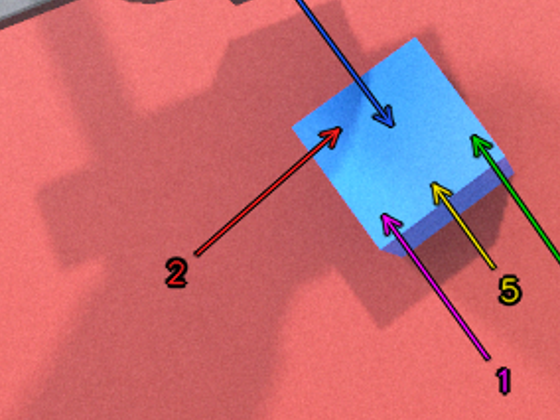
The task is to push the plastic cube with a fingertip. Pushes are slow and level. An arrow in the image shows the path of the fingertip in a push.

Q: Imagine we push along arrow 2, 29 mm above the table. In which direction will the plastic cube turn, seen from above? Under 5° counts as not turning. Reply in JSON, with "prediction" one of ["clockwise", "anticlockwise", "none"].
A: {"prediction": "clockwise"}
